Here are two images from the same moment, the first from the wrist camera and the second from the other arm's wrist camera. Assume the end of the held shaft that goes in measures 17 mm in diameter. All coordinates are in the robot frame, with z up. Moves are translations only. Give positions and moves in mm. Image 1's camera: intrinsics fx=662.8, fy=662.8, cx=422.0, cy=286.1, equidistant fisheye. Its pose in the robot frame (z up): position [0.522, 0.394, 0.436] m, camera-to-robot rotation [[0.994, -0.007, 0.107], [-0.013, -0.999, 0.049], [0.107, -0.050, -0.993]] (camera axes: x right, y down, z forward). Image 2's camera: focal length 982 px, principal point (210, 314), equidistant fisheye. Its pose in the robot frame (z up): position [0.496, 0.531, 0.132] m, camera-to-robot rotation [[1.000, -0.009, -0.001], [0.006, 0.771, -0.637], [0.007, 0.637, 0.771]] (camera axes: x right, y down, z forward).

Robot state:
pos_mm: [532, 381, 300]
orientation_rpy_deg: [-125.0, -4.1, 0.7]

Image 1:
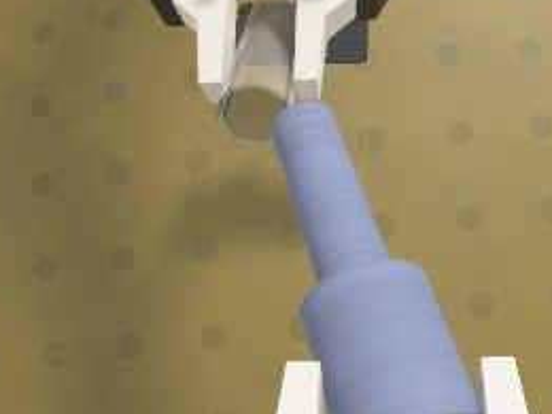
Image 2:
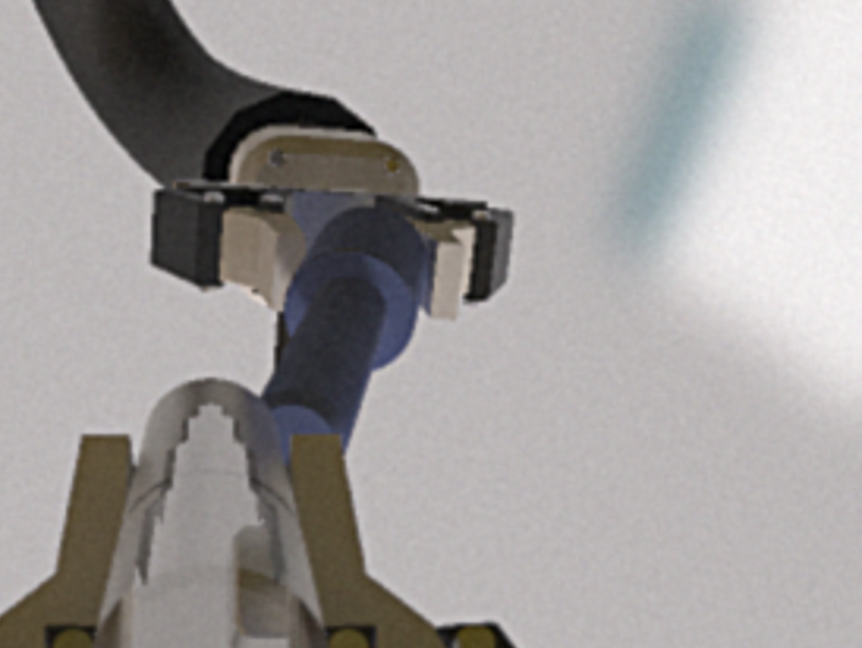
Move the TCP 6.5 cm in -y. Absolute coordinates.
[532, 316, 300]
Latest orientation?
[-125.0, -4.1, 0.7]
